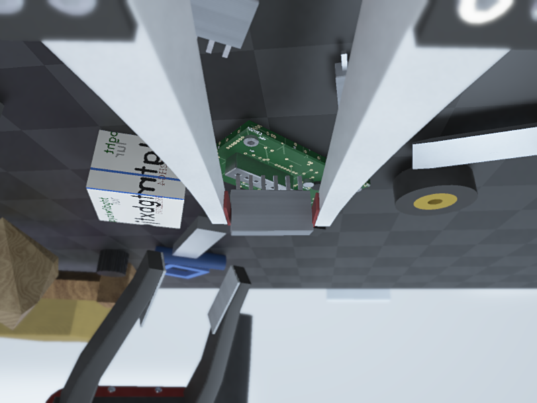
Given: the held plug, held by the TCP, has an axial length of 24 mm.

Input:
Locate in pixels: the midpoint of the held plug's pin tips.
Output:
(269, 176)
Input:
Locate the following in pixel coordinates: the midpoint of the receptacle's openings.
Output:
(260, 183)
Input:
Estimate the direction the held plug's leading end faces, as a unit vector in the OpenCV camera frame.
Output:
[-0.05, -0.94, 0.34]
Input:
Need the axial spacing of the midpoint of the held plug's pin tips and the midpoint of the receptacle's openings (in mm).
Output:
7.2 mm
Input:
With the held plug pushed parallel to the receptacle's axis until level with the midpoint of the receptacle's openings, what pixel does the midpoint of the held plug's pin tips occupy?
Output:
(269, 160)
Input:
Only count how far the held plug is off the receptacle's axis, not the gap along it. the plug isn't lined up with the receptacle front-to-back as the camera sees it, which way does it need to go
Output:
back, away from the camera
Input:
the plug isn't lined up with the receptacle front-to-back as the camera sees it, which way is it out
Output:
forward, toward the camera
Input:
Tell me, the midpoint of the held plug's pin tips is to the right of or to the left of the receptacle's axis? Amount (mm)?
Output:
right, 3.7 mm
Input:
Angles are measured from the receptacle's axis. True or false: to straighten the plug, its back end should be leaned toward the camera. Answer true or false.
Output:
true
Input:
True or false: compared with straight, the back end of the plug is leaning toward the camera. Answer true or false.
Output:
false
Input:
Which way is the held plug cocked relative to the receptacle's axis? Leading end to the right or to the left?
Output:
left
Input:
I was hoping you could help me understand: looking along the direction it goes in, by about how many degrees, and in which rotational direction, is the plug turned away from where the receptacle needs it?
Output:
31° counterclockwise
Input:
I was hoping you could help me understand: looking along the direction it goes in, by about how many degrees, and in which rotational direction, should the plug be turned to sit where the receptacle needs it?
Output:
31° clockwise
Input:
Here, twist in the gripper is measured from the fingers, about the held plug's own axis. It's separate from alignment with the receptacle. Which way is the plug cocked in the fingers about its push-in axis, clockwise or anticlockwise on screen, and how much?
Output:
clockwise, 9°
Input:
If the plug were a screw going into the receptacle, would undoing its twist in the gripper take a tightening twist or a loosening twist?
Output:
It would take a loosening twist of 9 degrees.
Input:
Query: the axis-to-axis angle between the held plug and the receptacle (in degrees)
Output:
5°
